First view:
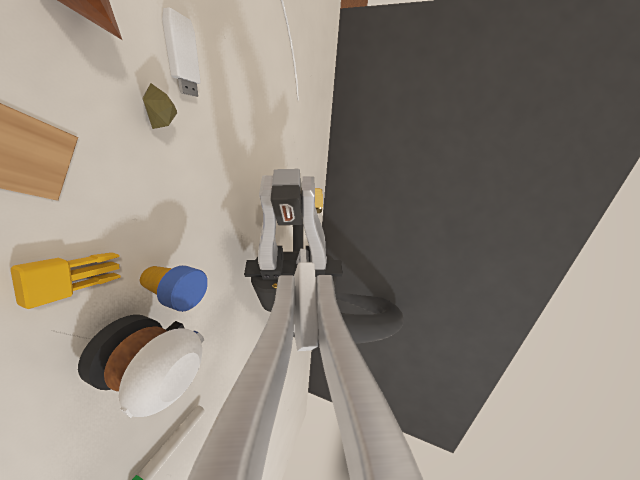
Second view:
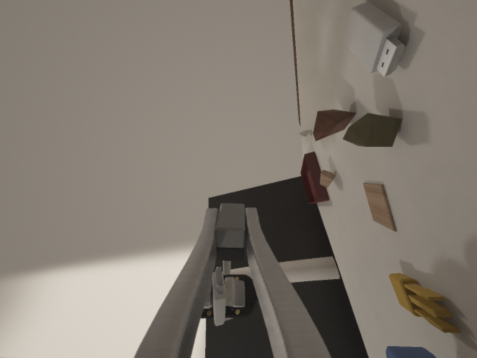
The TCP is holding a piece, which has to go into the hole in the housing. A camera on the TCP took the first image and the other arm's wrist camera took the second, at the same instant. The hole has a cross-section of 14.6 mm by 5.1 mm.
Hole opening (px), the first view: (287, 213)
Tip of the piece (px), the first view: (302, 254)
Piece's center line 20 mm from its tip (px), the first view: (304, 291)
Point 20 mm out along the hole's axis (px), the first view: (286, 243)
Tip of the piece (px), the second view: (219, 275)
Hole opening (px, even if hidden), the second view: (231, 244)
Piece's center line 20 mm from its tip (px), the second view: (218, 293)
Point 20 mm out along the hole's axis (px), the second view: (231, 265)
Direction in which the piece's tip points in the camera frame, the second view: [0.06, -0.91, -0.42]
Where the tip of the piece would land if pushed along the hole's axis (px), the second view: (217, 248)
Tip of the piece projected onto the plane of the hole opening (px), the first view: (302, 216)

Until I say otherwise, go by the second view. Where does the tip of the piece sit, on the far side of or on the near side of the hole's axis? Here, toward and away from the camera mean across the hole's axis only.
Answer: Near side

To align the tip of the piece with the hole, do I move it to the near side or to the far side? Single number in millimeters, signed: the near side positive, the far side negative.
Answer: -3

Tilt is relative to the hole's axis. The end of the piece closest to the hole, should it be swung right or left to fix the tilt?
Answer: It should be swung left.

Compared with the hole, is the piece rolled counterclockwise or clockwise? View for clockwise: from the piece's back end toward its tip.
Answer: Clockwise
